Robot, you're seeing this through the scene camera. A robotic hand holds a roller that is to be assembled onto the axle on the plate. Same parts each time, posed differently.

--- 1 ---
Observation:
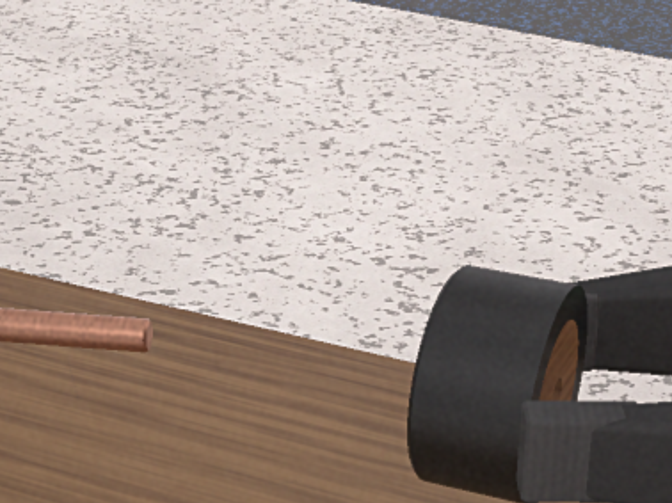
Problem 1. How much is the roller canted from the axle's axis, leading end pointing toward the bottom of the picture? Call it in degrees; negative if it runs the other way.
-7
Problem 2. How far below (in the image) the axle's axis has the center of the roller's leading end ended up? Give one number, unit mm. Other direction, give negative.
2
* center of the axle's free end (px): (149, 335)
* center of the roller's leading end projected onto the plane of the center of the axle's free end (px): (142, 350)

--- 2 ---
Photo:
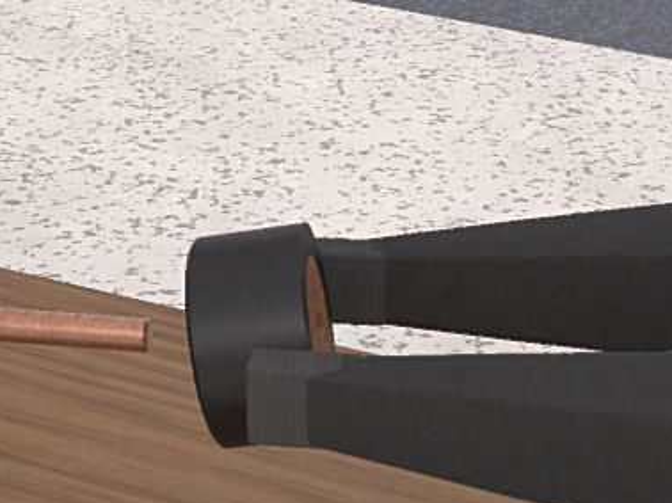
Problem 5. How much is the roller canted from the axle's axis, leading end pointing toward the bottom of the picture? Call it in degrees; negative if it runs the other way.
11
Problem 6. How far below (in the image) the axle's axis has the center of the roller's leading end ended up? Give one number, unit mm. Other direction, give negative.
1
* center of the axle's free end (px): (149, 335)
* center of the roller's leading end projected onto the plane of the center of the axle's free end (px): (147, 339)

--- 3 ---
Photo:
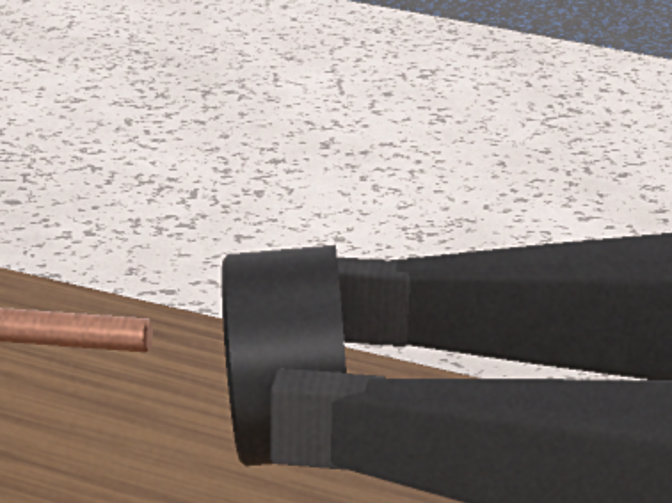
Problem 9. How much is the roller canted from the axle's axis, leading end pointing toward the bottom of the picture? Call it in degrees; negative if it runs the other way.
9
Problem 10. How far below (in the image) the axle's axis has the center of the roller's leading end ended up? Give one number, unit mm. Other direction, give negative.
3
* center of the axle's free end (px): (149, 335)
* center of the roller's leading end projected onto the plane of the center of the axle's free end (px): (147, 354)

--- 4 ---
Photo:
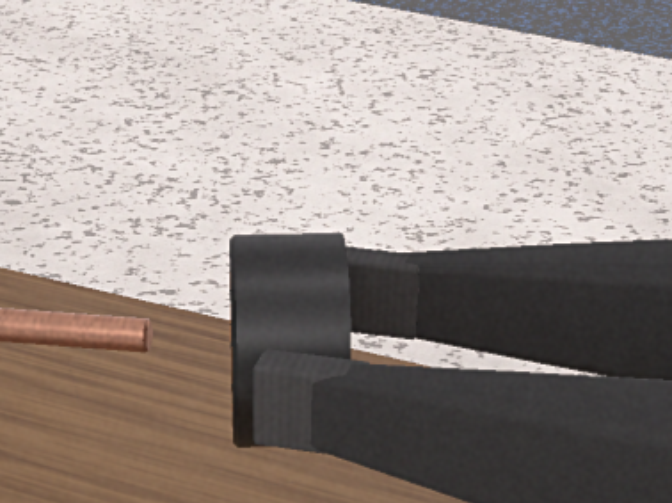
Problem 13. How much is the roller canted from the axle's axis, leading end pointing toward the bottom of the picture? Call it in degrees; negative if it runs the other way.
5
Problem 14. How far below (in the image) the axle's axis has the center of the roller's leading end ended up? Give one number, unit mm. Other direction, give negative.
0
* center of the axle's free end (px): (149, 335)
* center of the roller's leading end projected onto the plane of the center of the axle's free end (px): (149, 335)

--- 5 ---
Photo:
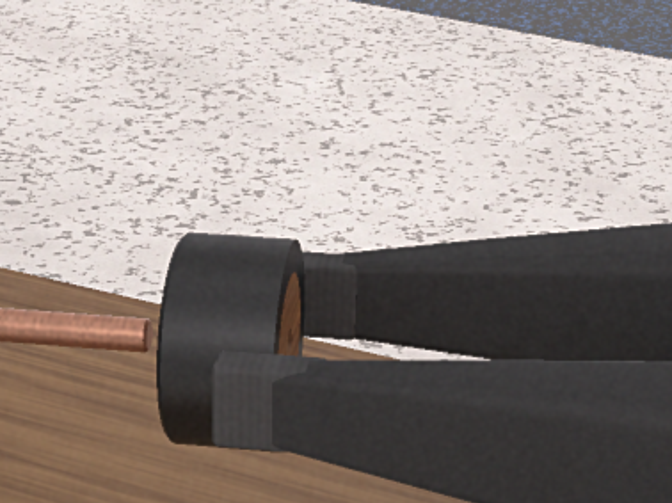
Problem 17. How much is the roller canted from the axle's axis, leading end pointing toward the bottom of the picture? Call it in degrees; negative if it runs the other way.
0
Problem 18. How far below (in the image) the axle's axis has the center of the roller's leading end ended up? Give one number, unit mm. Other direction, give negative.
0
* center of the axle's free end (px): (149, 335)
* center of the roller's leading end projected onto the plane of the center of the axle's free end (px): (149, 335)

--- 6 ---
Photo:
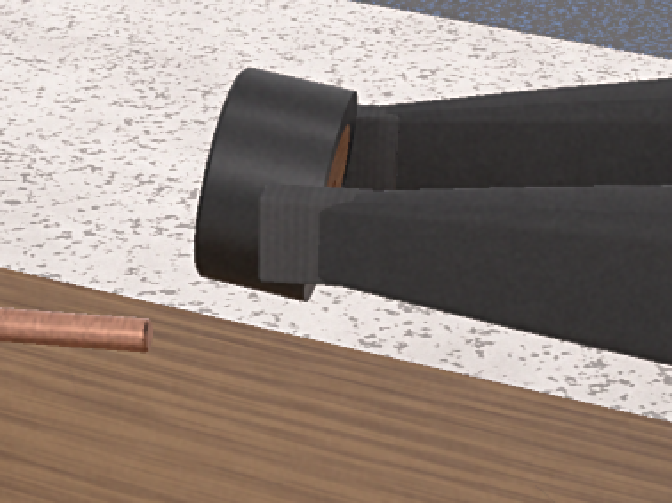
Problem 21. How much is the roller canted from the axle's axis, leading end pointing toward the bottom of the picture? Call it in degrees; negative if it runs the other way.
-10
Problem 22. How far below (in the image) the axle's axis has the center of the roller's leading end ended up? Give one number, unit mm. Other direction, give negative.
-27
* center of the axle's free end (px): (149, 335)
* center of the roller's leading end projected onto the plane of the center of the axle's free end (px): (160, 168)
